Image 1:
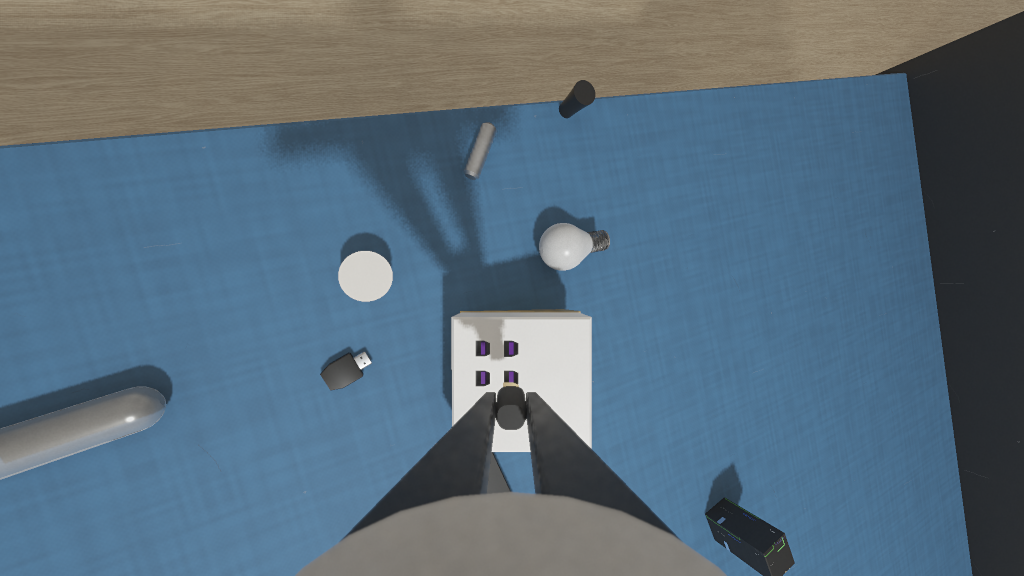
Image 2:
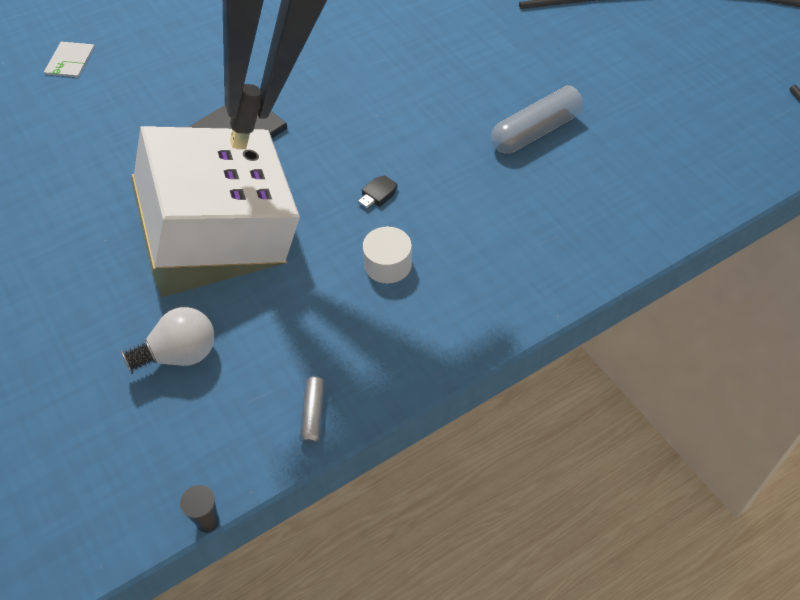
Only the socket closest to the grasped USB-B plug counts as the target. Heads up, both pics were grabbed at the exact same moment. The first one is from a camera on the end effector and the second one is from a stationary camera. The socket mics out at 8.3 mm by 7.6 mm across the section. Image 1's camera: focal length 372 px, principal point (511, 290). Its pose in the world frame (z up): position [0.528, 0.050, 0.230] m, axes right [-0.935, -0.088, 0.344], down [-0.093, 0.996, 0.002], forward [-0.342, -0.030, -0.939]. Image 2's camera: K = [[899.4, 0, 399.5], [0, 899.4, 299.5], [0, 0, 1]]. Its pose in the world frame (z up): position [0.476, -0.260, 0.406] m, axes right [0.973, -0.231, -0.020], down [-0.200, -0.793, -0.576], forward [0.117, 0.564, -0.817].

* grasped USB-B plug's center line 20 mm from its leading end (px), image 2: (244, 115)
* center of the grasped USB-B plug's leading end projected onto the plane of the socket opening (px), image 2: (230, 173)

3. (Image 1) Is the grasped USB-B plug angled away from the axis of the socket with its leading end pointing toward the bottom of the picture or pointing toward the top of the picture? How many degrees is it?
0 deg
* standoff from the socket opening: 20.4 mm
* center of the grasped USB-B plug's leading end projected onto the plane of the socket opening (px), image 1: (511, 380)
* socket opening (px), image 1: (511, 378)
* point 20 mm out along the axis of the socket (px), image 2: (237, 146)
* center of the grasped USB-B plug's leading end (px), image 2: (237, 144)

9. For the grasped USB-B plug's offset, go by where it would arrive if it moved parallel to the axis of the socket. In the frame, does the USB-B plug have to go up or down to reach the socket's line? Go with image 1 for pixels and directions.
It has to go up in the frame.

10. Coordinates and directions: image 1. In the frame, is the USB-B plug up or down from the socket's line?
It's down from the line in the frame.
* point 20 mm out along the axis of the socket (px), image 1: (511, 388)

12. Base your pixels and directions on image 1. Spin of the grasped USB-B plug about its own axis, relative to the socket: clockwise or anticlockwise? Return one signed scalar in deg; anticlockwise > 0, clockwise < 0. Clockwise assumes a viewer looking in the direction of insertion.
0
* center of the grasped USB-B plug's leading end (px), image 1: (511, 390)
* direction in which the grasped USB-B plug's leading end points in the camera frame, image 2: [-0.31, 0.63, 0.71]
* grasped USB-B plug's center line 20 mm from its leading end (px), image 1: (511, 404)
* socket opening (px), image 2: (231, 174)
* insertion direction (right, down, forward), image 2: [-0.31, 0.63, 0.71]
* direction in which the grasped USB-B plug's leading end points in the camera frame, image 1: [0.00, 0.00, 1.00]
